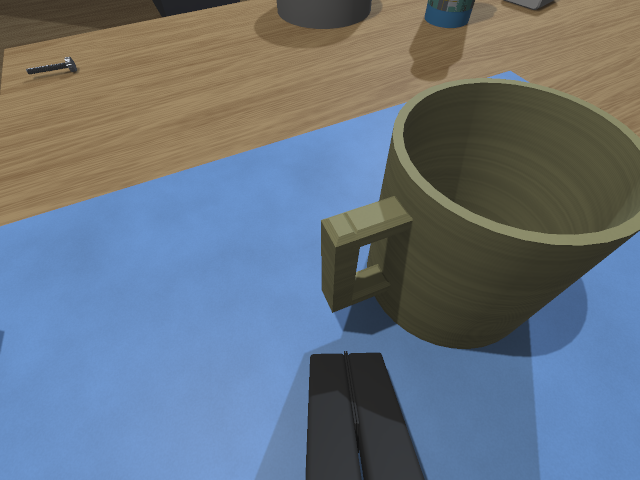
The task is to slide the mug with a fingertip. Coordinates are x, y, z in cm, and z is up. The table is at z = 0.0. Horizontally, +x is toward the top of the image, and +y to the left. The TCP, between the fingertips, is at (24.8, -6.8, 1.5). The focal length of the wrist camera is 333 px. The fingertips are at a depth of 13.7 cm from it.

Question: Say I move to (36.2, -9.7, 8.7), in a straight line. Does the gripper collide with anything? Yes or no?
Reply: Yes
